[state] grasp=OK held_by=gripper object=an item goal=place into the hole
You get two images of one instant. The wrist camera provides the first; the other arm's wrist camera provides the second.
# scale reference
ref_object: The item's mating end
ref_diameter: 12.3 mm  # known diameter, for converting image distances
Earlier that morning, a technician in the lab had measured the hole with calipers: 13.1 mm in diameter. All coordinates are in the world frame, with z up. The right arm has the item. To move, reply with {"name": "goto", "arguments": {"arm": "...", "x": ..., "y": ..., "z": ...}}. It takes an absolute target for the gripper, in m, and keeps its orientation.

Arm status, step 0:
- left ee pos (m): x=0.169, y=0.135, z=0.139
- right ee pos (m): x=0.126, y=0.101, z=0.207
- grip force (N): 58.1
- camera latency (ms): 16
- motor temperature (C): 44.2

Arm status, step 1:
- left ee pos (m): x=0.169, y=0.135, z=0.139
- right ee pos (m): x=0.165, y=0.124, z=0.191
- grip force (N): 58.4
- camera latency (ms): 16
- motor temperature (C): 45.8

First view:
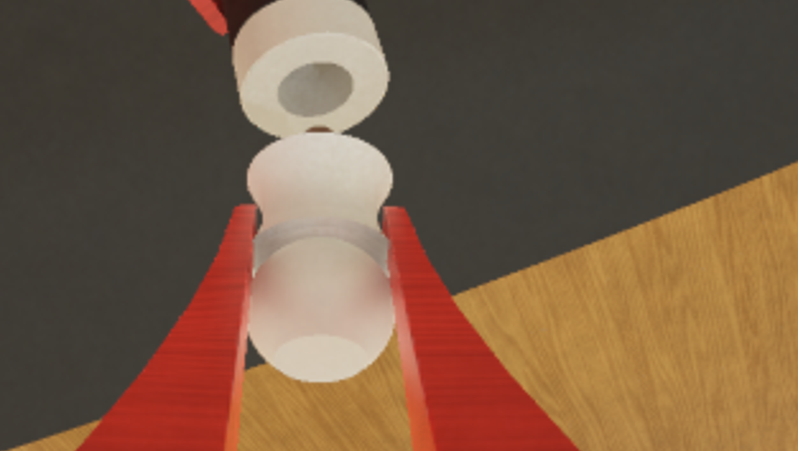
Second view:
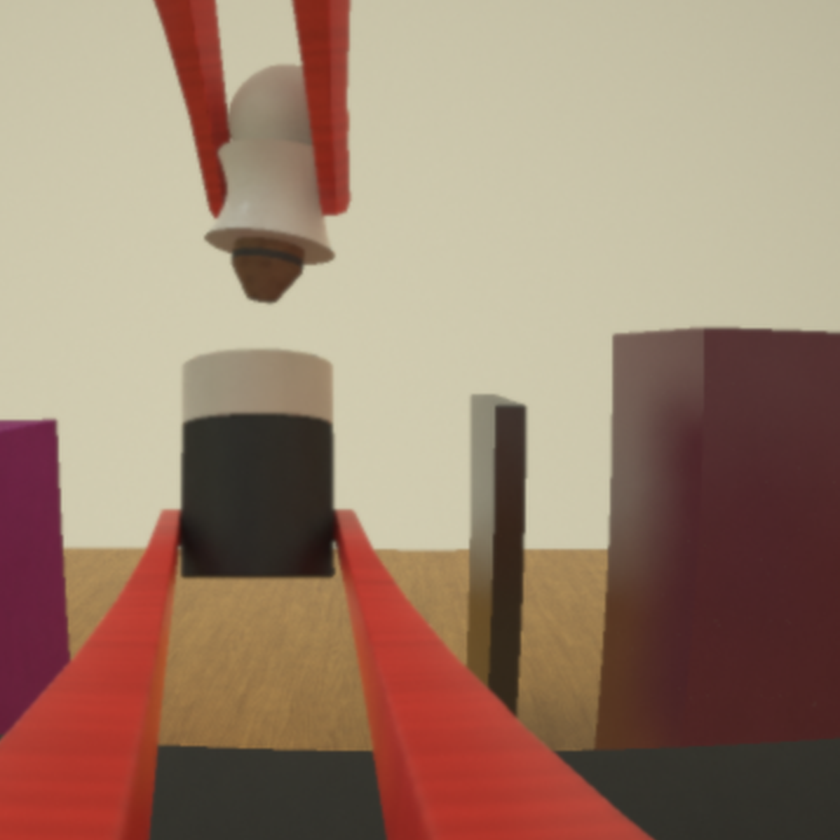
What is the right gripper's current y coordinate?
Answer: 0.124 m

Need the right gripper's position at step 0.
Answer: x=0.126, y=0.101, z=0.207

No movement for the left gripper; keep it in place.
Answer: {"name": "goto", "arguments": {"arm": "left", "x": 0.169, "y": 0.135, "z": 0.139}}

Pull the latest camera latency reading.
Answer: 16 ms
